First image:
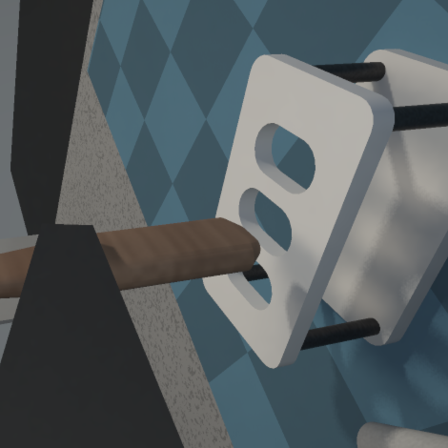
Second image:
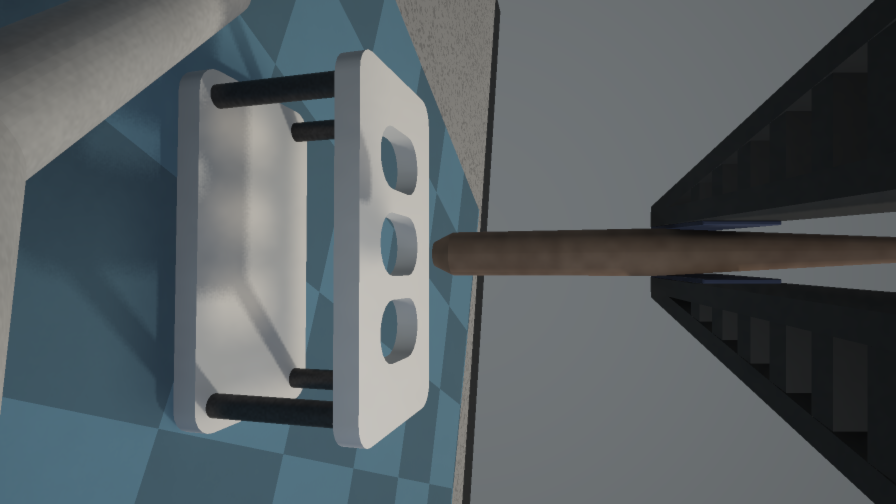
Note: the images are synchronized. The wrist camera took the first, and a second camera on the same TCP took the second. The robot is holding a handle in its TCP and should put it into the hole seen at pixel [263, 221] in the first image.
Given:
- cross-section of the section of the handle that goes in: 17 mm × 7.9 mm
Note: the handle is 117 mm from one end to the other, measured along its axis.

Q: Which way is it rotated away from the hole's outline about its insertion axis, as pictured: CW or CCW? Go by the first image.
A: CCW
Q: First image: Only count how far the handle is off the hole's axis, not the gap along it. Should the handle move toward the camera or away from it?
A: away
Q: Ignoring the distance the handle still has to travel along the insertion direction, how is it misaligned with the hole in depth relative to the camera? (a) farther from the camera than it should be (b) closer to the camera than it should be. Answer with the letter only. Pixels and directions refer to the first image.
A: b
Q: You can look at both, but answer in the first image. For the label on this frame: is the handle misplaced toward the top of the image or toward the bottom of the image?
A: Bottom
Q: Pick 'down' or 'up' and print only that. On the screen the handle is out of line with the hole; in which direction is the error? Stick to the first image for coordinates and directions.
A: down
